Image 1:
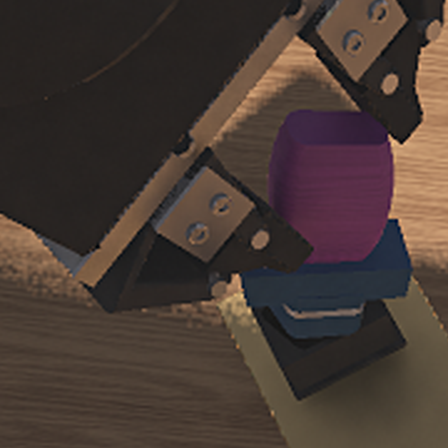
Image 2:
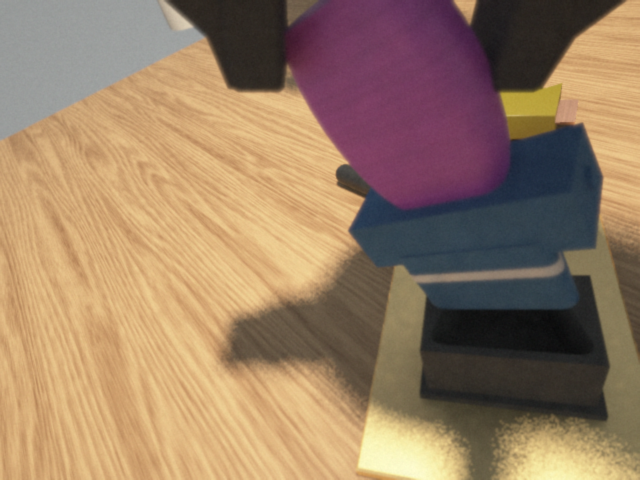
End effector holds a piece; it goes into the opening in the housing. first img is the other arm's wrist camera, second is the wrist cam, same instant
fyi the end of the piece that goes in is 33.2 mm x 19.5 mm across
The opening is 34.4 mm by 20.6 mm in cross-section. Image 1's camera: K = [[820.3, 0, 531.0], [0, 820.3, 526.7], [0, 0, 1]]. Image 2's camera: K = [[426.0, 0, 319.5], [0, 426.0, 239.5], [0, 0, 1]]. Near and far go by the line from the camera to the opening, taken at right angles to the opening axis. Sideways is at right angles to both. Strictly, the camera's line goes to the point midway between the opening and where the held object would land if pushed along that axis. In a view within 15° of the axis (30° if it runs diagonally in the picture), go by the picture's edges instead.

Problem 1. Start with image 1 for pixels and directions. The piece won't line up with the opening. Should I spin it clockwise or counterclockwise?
Spin it 13° counterclockwise.

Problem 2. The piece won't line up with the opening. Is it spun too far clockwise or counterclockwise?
It's spun 13° too far clockwise.

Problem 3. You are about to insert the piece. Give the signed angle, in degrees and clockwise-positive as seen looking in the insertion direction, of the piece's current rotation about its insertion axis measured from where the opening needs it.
+13°

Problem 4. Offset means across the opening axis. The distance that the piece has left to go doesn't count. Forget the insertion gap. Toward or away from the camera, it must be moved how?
Away from the camera

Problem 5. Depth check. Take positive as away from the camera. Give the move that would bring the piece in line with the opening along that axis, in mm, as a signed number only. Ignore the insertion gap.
+4.9

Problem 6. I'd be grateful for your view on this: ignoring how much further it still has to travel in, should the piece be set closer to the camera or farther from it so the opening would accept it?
farther

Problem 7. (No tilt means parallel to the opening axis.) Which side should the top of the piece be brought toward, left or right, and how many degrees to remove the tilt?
Left, 21°

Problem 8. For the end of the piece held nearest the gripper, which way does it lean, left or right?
right
